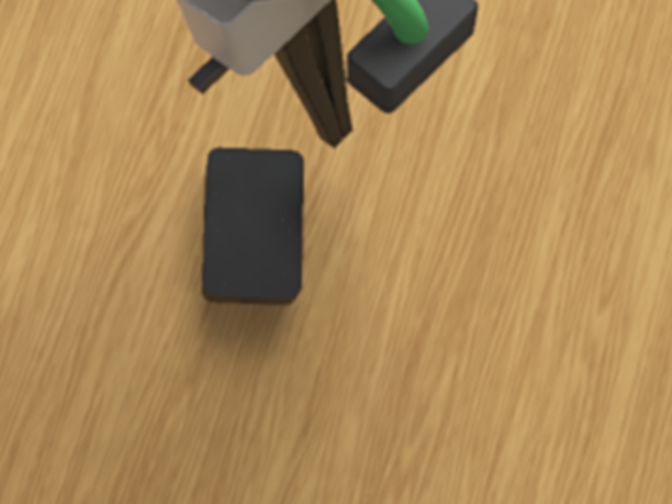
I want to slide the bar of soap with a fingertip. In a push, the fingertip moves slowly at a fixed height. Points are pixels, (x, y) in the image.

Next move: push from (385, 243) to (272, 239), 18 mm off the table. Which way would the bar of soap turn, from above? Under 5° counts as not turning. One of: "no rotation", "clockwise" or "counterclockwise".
clockwise
